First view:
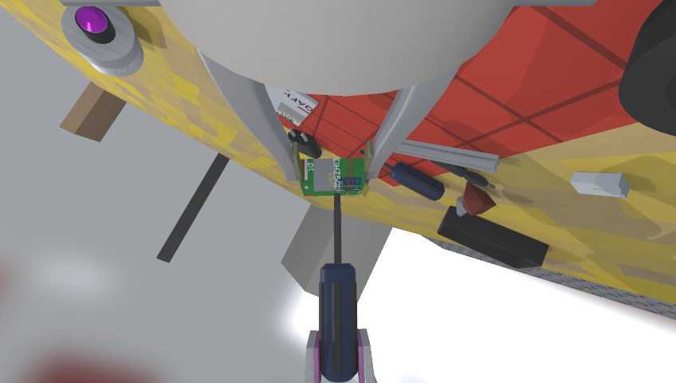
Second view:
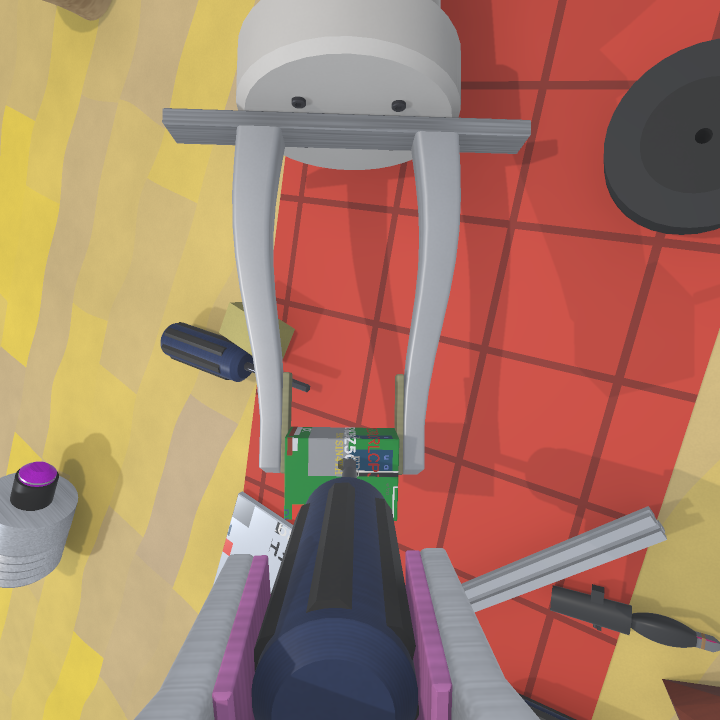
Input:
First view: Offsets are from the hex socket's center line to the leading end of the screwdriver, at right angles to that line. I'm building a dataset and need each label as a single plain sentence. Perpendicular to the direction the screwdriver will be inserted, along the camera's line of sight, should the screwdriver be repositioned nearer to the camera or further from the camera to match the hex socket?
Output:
It should be repositioned further from the camera.

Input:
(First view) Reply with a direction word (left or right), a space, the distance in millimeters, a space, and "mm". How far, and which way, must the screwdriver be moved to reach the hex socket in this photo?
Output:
left 2.0 mm

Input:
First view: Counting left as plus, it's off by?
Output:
-2.0 mm

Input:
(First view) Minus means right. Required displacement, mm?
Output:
2.0 mm
